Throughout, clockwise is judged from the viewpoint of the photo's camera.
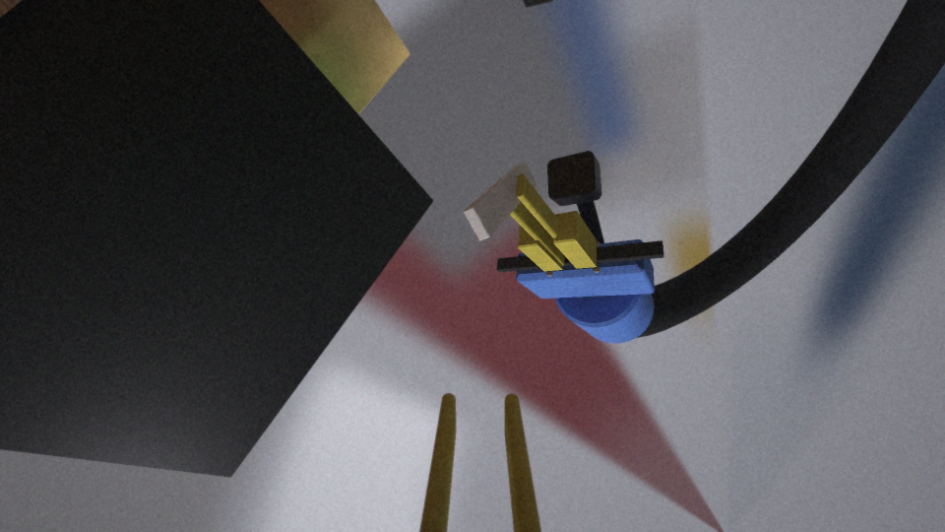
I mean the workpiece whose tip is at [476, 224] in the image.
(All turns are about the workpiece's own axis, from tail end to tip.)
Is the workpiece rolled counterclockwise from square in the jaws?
Yes

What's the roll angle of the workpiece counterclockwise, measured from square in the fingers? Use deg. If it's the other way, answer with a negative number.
12
